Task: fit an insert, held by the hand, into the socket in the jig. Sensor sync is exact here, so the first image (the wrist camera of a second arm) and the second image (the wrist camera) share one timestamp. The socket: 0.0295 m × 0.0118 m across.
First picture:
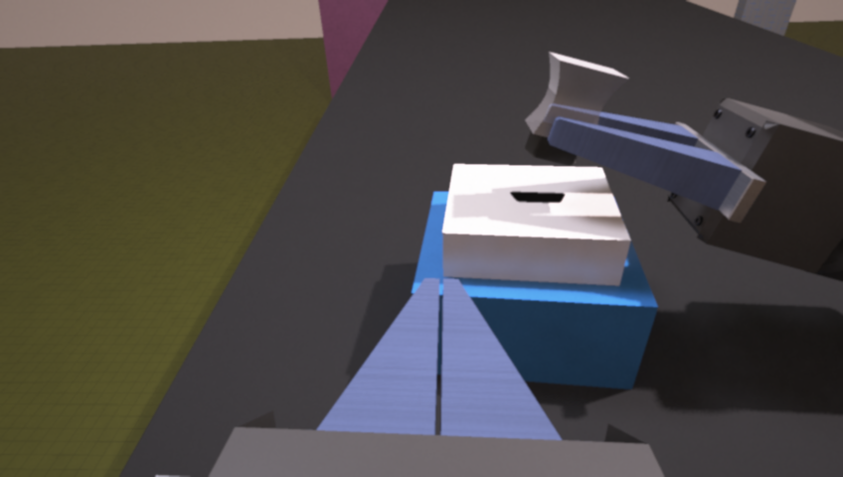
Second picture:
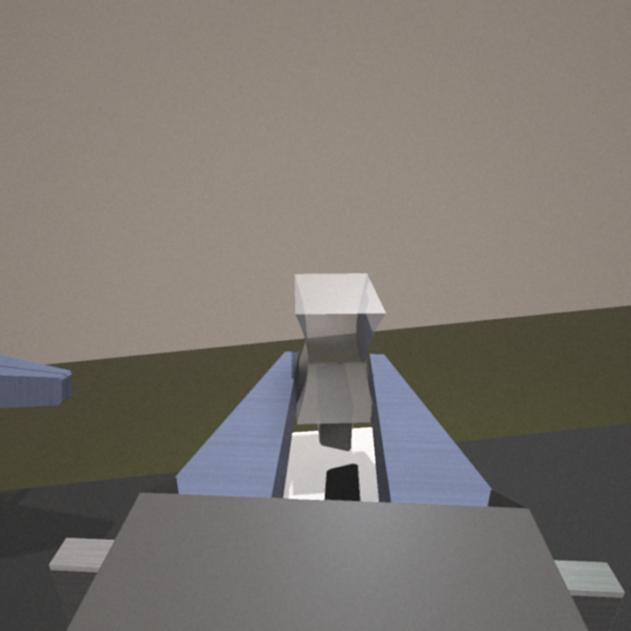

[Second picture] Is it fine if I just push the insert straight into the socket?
No. Swing the insert's tail end 6° left and 15° away from the camera, pivoting on its tip. Twist it 5° clockwise, as seen from its tail end. Shift the insert 0.1 cm right and 0.4 cm away from the camera. Then guide it straight in.
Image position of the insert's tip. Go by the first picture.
[550, 158]
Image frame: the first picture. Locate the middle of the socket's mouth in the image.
[537, 197]
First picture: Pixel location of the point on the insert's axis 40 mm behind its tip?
[582, 79]
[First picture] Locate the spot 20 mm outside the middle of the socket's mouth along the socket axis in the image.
[541, 163]
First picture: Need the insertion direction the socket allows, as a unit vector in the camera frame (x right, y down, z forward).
[0.04, 0.83, 0.56]
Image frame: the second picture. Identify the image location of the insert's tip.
[332, 425]
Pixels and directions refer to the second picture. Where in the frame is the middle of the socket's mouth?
[342, 484]
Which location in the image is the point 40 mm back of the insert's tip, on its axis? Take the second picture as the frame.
[334, 312]
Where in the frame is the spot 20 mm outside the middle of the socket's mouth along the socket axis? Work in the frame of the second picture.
[337, 428]
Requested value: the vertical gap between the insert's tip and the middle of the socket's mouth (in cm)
2.3 cm
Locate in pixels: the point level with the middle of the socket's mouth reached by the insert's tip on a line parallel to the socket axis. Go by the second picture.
[338, 490]
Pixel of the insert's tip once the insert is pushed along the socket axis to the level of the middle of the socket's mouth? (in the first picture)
[545, 198]
